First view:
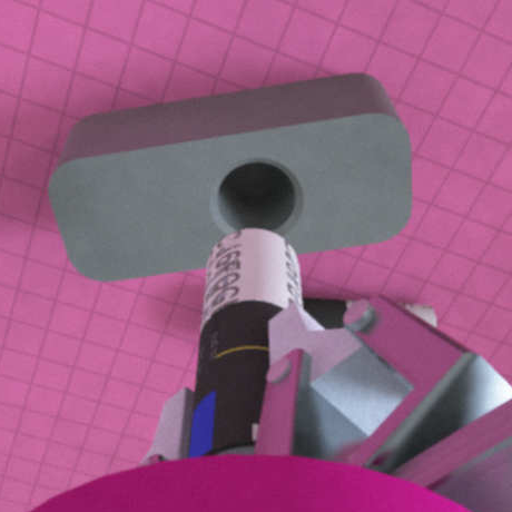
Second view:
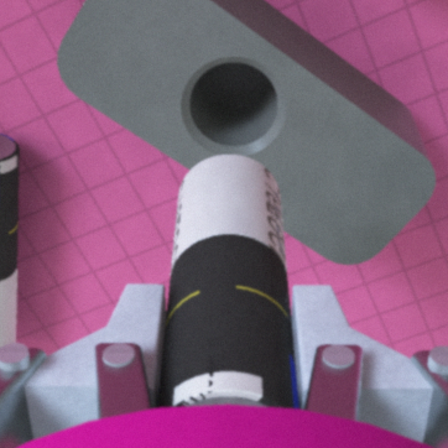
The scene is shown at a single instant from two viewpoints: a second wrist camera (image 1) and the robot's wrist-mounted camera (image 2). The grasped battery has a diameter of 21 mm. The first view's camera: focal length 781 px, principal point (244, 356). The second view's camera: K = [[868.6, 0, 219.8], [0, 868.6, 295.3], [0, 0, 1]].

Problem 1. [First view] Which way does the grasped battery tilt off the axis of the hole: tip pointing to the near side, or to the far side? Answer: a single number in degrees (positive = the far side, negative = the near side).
+1
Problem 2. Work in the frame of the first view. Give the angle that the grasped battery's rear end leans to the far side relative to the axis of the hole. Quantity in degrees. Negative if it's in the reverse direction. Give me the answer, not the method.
-1
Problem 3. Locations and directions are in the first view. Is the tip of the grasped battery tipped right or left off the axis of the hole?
Right
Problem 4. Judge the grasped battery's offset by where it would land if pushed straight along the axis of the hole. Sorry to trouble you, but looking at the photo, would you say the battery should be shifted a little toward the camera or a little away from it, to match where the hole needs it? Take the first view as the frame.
away
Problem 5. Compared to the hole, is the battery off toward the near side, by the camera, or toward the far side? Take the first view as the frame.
Toward the near side, 3 mm.
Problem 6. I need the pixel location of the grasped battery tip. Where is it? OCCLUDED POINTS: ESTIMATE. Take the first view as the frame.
(252, 269)
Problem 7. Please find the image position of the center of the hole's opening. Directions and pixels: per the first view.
(256, 202)
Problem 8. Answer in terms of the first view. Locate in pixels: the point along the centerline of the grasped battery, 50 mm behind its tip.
(252, 409)
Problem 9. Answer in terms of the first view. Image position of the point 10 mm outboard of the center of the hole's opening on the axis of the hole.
(258, 219)
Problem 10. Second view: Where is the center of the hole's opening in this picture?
(233, 108)
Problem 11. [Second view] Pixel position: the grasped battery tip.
(229, 199)
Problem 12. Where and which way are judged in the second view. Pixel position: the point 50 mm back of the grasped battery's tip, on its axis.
(228, 355)
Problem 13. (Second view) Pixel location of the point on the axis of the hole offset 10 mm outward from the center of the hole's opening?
(232, 124)
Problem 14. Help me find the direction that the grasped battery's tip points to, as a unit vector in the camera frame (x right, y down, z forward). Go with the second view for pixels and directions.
[0.01, -0.59, 0.81]
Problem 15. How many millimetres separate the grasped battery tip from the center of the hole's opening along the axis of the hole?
40 mm
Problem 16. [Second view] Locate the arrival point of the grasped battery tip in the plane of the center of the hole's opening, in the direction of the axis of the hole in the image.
(233, 122)
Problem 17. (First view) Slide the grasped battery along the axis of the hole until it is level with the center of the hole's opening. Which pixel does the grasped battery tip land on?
(247, 193)
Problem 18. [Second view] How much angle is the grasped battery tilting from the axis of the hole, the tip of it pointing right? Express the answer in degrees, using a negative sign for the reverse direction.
-1
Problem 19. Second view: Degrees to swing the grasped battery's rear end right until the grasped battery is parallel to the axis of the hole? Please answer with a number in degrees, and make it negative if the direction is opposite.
-1
